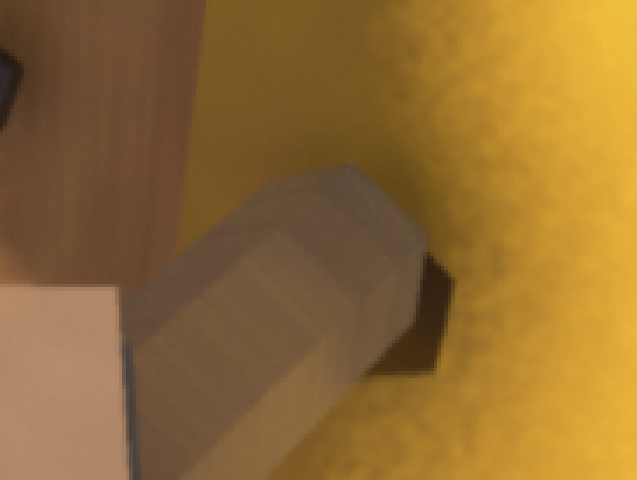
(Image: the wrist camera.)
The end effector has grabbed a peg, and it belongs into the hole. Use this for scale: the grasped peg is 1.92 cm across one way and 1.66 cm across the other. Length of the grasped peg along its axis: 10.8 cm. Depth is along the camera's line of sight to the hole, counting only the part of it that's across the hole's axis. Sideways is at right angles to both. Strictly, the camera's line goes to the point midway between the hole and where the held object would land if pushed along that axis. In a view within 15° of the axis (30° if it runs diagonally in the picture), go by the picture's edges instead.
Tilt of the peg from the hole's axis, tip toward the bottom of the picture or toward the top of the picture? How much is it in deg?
0°

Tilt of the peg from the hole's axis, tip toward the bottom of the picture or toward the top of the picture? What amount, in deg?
0°

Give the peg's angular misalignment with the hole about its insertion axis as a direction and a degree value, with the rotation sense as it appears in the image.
anticlockwise 2 deg

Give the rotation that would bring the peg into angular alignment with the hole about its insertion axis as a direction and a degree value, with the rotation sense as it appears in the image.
clockwise 2 deg

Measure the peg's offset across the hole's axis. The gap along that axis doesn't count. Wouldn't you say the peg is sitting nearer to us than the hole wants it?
Yes

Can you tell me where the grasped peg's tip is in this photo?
(341, 250)

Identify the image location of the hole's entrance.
(355, 292)

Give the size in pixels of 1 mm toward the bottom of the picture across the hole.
10.2

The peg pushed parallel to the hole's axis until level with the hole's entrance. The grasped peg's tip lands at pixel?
(358, 234)
